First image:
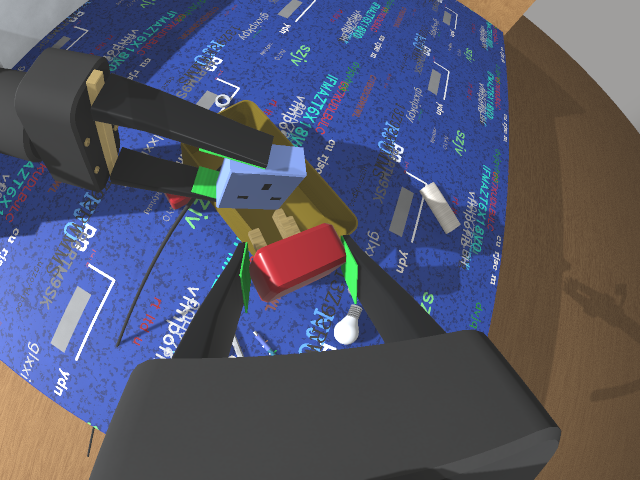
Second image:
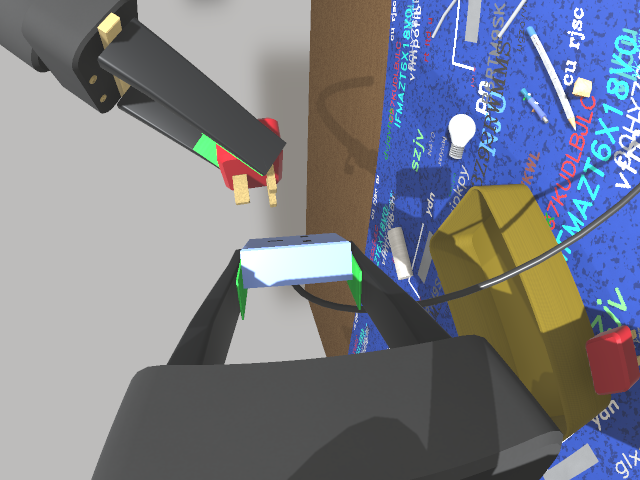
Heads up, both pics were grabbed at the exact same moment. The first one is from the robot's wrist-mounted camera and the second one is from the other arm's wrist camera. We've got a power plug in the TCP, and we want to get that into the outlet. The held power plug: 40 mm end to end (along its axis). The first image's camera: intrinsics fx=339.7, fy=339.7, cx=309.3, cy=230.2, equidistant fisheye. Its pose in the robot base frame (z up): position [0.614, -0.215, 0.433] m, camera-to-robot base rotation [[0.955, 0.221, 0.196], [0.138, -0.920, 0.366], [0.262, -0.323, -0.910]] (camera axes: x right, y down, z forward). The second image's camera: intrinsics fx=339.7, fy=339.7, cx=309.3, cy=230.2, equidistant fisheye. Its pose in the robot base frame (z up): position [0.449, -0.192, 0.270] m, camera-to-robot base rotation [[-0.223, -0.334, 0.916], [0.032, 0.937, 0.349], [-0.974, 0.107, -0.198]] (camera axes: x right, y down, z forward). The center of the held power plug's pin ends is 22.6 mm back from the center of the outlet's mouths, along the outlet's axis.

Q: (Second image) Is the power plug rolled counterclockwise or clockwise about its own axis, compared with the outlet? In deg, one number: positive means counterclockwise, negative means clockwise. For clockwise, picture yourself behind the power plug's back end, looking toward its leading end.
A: +3

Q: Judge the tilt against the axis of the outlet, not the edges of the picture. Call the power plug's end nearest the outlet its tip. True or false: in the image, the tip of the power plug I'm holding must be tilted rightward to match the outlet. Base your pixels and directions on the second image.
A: False

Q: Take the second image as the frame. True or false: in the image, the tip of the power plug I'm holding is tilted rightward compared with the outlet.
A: True

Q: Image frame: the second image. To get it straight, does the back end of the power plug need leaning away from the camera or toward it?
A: Toward the camera

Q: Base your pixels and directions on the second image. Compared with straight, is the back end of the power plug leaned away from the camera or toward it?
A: Away from the camera

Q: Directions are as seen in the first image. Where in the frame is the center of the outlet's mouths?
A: (263, 192)

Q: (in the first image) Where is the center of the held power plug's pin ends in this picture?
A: (273, 217)

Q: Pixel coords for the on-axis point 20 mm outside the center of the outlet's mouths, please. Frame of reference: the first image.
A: (265, 222)

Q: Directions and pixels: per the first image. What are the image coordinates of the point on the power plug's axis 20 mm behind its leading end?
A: (289, 249)

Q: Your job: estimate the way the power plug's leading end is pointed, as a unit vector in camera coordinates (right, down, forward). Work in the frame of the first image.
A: [-0.45, -0.87, 0.20]

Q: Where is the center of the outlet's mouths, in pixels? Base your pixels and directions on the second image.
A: (288, 239)

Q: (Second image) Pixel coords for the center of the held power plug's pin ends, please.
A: (256, 201)

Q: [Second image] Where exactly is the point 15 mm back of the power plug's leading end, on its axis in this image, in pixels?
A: (253, 176)

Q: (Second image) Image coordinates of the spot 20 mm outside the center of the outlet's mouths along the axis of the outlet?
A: (286, 203)

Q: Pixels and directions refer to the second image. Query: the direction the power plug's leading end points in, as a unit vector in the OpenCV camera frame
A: [0.18, 0.95, -0.25]

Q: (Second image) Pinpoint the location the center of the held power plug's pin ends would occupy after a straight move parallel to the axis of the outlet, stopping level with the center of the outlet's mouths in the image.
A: (259, 242)

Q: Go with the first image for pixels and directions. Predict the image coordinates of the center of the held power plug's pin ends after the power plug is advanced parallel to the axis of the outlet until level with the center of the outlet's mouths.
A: (270, 180)

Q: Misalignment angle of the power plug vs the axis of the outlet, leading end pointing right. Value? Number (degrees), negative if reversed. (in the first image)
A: -21

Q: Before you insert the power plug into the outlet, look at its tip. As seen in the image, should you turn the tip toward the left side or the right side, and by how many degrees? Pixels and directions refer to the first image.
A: The right side, 21 degrees
